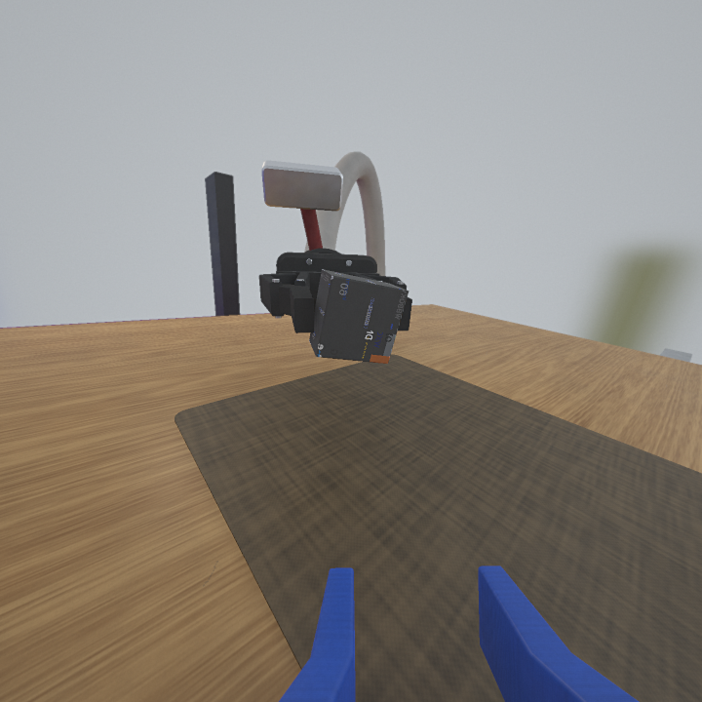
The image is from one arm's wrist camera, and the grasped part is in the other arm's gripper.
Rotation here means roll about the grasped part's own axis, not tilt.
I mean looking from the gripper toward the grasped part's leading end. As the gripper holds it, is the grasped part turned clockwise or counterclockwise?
counterclockwise

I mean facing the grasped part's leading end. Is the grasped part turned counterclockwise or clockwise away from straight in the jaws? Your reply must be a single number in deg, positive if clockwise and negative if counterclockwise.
10

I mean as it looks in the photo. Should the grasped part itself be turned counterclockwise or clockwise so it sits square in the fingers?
counterclockwise

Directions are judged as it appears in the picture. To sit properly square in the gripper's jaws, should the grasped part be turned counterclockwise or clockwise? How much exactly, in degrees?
counterclockwise, 10 degrees
